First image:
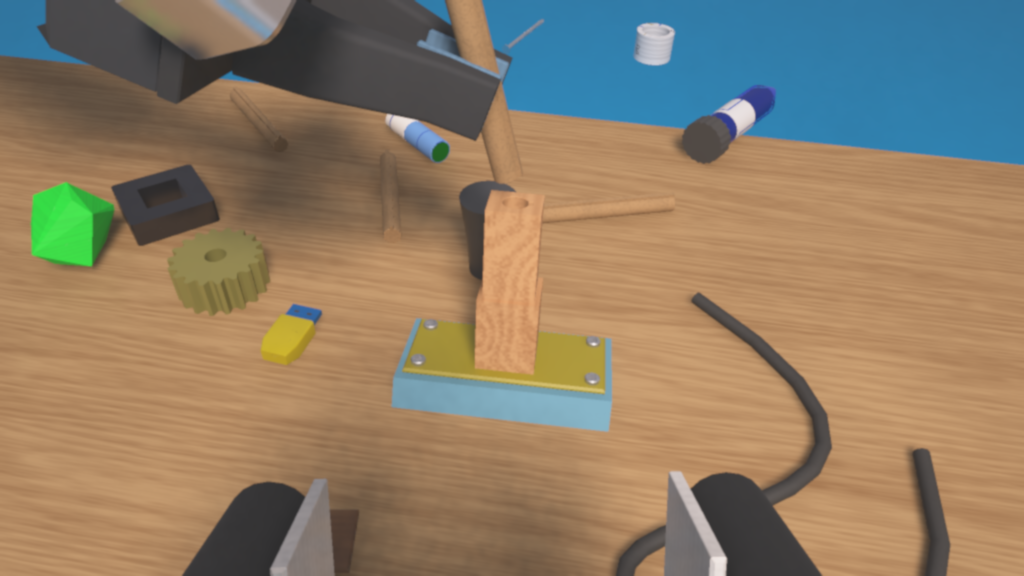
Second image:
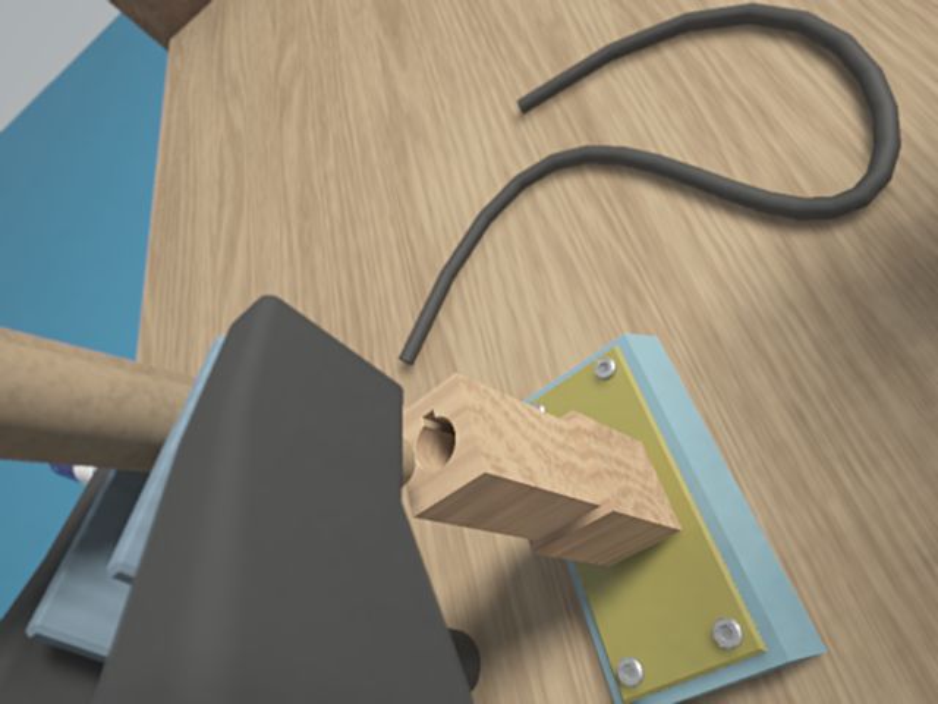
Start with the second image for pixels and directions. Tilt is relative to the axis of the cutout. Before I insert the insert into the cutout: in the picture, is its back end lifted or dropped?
Dropped

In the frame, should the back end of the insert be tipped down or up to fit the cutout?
up

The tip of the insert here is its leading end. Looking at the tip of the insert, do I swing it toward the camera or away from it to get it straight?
Toward

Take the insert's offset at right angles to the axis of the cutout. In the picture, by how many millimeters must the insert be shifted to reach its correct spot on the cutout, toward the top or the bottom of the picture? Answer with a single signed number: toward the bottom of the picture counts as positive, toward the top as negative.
-5.0 mm

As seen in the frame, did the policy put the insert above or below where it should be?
Below
